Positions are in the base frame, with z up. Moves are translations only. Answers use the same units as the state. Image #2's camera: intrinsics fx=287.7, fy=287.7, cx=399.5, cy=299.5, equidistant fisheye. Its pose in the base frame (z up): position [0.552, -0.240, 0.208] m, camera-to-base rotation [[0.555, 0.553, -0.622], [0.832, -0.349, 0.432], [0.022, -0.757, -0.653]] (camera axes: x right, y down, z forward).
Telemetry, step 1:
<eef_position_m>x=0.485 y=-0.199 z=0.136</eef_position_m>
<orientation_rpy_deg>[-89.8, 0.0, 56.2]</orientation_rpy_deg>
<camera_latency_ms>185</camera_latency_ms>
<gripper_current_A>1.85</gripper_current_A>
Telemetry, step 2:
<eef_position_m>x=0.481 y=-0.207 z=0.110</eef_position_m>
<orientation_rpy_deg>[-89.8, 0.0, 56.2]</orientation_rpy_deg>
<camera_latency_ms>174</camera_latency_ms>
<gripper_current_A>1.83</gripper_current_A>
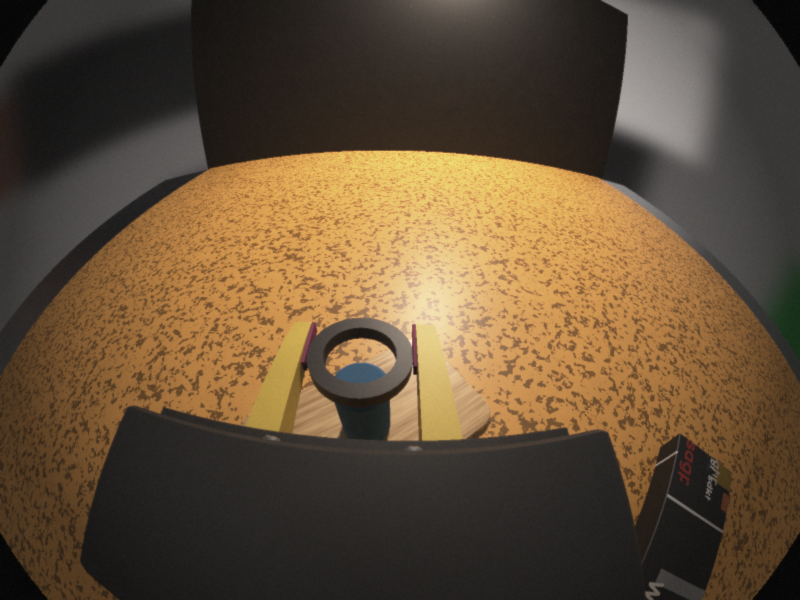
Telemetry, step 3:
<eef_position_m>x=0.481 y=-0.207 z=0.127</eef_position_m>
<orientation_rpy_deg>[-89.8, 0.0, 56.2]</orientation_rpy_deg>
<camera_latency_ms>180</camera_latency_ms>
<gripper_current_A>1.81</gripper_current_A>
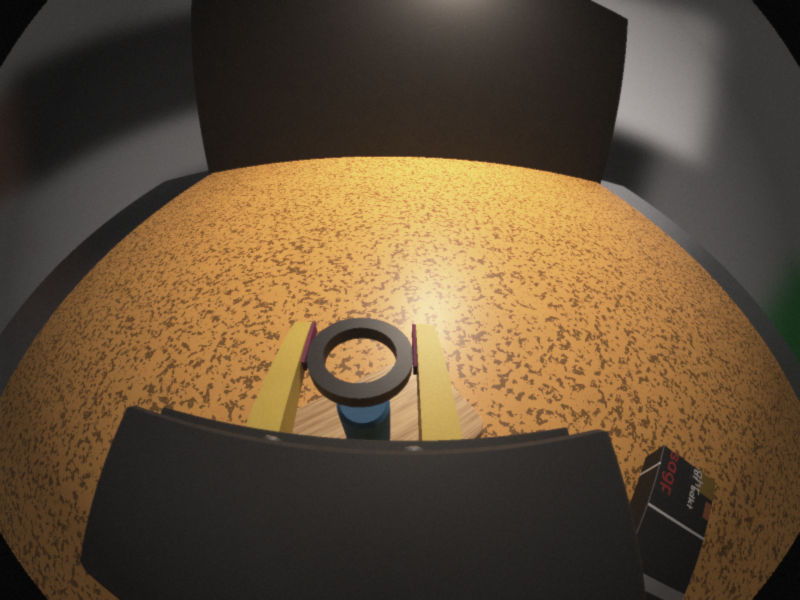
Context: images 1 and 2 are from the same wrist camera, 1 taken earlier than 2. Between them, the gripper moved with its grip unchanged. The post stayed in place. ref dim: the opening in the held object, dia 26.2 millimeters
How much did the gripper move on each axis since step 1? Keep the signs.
x=-0.004 y=-0.008 z=-0.009
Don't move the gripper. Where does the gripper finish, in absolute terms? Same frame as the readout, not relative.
x=0.481 y=-0.207 z=0.127
